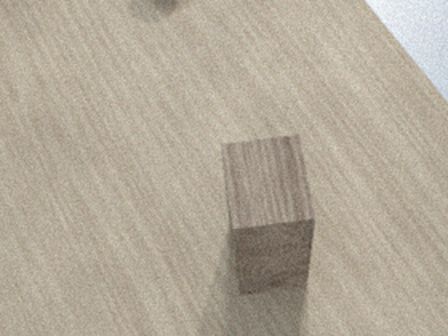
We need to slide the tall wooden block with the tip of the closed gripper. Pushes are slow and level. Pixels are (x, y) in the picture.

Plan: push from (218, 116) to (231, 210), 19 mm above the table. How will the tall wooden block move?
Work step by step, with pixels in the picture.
In the picture, it goes mostly down.
The center of mass is at (267, 220). Projected to the push's height, it's at (267, 233).
The push's line passes left of the center of mass.
Pushing down, left of the center of mass, turns it counterclockwise.
Answer: It slides, and turns counterclockwise by about 25° (seen from above).
